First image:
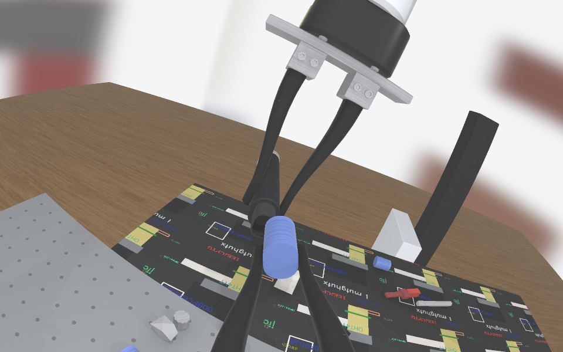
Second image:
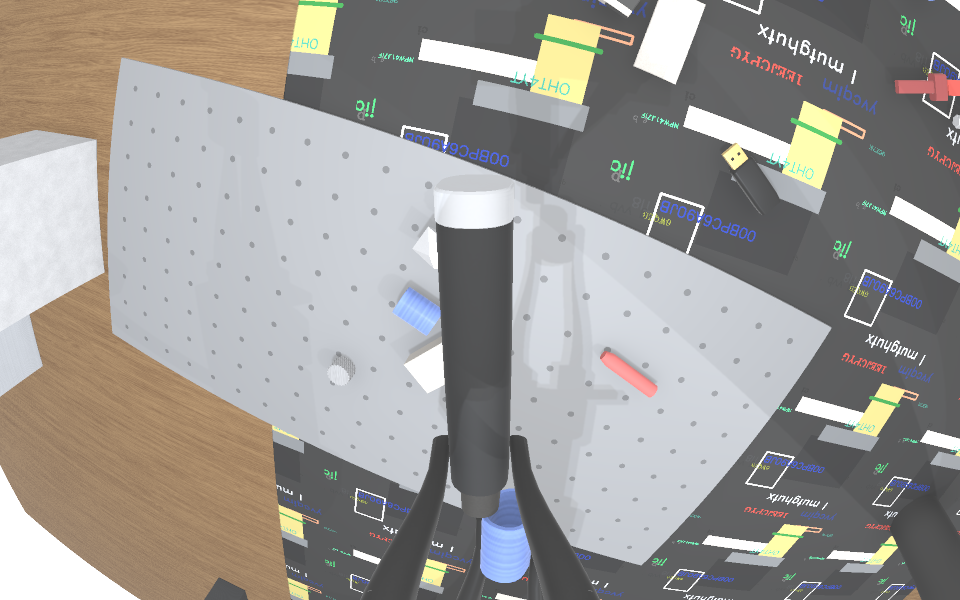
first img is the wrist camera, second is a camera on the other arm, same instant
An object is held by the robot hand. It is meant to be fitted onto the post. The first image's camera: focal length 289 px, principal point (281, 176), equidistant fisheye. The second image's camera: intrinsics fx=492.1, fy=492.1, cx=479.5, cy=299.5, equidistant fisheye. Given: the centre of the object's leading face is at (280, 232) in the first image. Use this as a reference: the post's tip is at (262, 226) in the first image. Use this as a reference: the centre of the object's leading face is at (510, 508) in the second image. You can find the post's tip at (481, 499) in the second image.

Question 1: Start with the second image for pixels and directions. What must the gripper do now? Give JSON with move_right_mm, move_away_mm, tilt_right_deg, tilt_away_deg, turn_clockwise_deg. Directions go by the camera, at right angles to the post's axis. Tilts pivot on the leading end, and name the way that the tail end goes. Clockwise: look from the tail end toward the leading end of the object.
{"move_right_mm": -10.2, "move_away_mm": 2.1, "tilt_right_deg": 2, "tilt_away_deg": 5, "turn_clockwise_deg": 22}
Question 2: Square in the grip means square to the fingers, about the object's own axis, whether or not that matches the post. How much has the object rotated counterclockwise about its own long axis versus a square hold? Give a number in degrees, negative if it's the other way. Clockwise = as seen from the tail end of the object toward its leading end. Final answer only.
0
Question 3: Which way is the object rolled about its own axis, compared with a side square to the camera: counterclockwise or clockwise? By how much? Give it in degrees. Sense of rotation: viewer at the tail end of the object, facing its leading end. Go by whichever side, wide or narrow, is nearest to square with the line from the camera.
22° counterclockwise
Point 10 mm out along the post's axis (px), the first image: (261, 236)
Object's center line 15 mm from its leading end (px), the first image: (280, 246)
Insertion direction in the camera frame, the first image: [-0.01, -0.40, 0.91]
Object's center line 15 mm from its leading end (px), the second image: (508, 537)
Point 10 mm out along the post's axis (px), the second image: (481, 517)
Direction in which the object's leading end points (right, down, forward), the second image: [0.02, -0.94, -0.34]
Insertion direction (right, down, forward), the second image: [-0.02, -0.91, -0.42]
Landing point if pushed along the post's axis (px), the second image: (511, 503)
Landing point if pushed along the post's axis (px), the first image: (280, 229)
